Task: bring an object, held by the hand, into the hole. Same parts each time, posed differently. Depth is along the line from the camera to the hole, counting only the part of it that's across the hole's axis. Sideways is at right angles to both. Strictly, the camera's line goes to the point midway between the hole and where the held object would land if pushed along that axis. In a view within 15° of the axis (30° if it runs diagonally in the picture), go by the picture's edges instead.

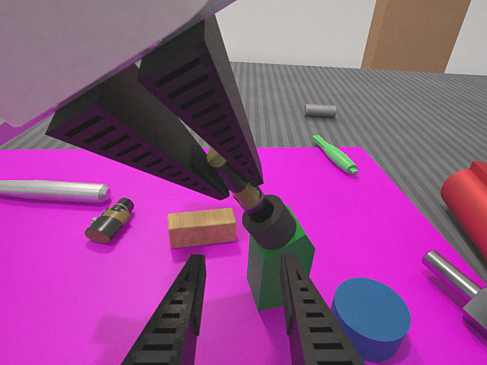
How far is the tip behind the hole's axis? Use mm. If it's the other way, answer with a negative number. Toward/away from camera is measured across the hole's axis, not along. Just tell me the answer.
0.0
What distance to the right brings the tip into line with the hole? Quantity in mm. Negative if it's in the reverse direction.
0.0
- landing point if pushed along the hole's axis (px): [261, 211]
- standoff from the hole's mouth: 2.0 mm

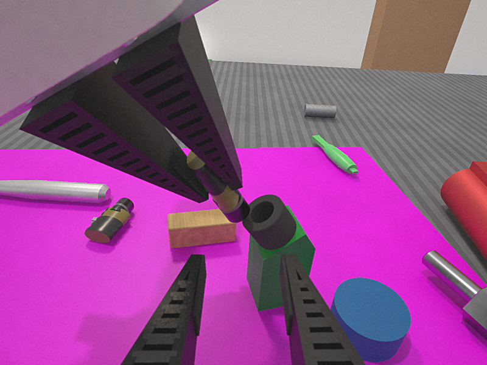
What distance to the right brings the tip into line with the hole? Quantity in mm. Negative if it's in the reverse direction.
+8.6
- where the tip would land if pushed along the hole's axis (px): [244, 219]
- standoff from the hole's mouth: 4.9 mm

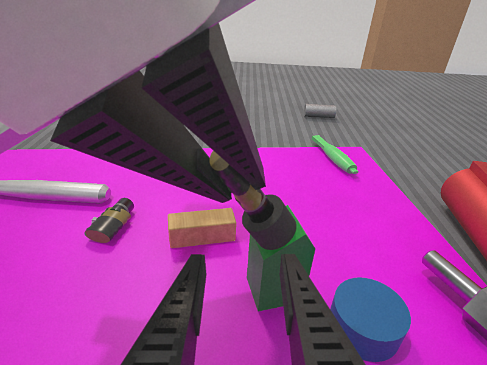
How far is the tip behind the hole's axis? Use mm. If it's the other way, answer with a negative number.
+0.1
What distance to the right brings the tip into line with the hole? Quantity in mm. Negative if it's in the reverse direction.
0.0
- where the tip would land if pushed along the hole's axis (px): [261, 211]
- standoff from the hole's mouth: 0.2 mm

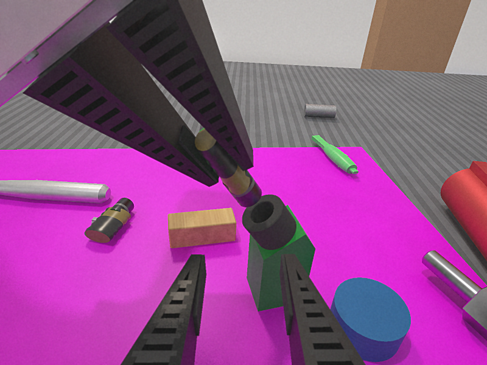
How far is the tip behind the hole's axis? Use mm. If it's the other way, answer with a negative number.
0.0
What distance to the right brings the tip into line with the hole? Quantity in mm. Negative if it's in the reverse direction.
-0.1
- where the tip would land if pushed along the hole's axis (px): [261, 211]
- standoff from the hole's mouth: 10.7 mm

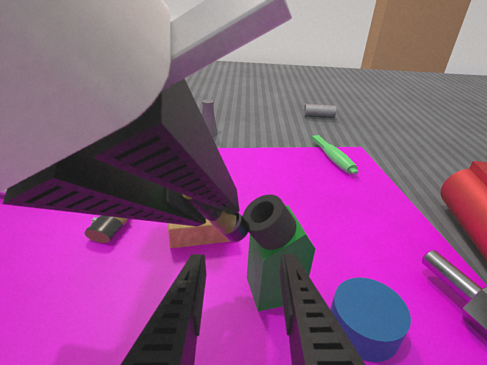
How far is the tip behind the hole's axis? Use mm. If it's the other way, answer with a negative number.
-0.8
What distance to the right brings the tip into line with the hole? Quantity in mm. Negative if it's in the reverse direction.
+13.8
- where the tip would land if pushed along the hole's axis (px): [239, 231]
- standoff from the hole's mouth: 0.5 mm
